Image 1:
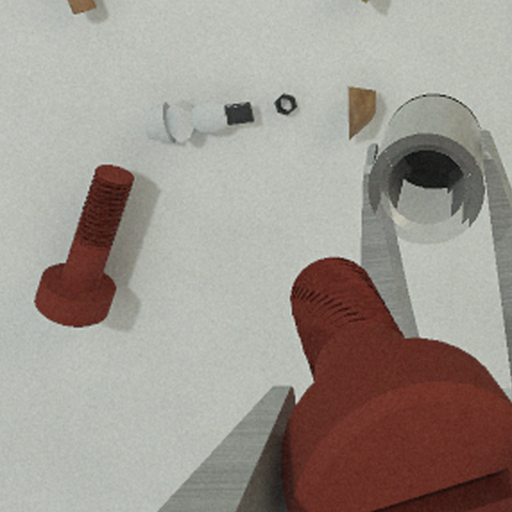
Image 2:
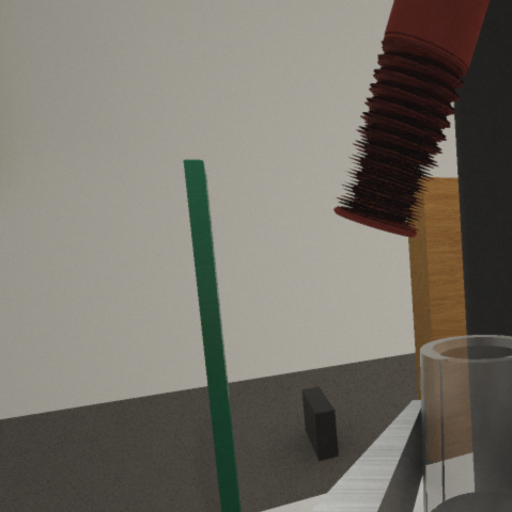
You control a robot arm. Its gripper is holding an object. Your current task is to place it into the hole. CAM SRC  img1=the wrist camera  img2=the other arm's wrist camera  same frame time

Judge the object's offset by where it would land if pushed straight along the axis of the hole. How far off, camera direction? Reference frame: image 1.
20.7 mm too far from the camera.
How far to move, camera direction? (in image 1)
20.7 mm toward the camera.
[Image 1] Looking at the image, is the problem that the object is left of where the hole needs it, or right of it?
It's left of it.
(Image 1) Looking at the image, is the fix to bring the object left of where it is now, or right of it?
The fix is to bring it right.
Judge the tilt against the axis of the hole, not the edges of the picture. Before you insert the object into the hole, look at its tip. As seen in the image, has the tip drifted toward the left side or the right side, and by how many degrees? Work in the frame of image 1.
The left side, 17 degrees
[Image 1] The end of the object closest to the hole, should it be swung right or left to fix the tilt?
It should be swung right.
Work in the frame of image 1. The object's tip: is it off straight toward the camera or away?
Away, by 8°.
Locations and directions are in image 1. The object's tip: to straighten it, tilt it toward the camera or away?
Toward, by 8°.
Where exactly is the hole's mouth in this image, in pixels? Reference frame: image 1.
(426, 190)
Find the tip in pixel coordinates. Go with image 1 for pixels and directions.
(331, 294)
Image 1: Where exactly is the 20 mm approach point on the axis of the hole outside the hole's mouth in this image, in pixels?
(422, 215)
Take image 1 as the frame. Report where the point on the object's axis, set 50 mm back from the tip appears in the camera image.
(375, 395)
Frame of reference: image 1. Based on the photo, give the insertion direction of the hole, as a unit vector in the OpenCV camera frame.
[0.01, -0.29, 0.96]
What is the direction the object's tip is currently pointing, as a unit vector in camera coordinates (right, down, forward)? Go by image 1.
[-0.30, -0.23, 0.92]
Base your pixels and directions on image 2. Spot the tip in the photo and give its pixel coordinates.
(375, 225)
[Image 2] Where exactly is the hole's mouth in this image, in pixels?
(480, 347)
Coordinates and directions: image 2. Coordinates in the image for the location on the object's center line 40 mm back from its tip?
(426, 55)
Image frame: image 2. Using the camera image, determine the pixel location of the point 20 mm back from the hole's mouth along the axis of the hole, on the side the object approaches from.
(479, 271)
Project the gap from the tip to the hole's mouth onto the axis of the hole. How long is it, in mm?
32.1 mm
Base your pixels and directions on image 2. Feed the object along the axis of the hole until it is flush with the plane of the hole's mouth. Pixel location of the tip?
(379, 359)
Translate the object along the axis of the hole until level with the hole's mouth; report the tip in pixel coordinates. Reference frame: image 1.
(349, 244)
